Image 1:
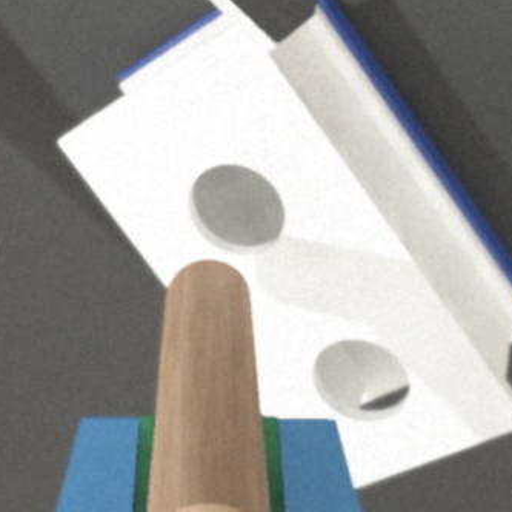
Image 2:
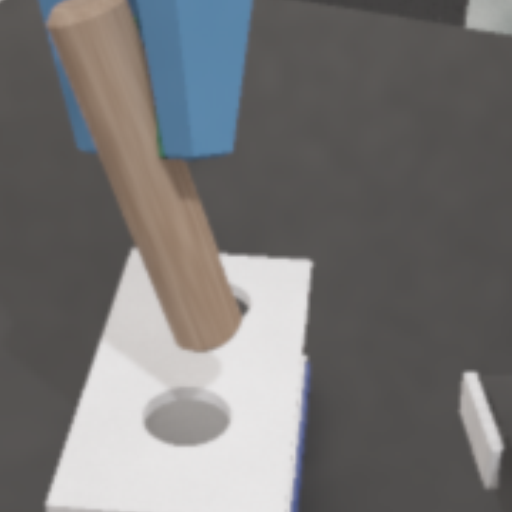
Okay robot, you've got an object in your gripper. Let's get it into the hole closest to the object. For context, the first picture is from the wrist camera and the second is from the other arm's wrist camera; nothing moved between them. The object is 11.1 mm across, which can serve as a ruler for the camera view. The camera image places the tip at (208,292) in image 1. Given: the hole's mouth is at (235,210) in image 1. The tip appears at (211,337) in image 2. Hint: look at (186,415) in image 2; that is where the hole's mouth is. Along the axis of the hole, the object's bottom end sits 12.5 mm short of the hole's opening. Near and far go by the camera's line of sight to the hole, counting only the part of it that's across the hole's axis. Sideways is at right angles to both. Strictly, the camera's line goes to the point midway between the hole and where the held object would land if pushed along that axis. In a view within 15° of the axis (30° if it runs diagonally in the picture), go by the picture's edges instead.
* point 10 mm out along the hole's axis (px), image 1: (213,244)
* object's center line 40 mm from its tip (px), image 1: (208,473)
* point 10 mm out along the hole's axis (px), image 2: (185,367)
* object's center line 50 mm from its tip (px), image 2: (92,27)
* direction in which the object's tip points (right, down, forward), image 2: [0.30, 0.81, 0.51]
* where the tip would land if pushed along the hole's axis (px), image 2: (212,398)
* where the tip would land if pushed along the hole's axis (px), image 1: (236,246)

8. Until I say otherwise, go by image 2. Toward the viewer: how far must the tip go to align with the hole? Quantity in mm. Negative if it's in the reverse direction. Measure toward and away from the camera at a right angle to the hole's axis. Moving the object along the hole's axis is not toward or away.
+4.1

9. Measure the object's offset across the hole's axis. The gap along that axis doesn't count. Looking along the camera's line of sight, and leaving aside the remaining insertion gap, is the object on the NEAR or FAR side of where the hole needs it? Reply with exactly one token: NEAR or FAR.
FAR

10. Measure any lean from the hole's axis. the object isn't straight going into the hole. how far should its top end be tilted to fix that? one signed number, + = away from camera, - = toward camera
-8.1°

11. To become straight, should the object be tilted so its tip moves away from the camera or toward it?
It should be tilted so its tip moves away from the camera.

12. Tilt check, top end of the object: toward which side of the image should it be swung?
Right

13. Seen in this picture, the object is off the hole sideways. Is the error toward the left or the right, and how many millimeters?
Toward the right, 4.1 mm
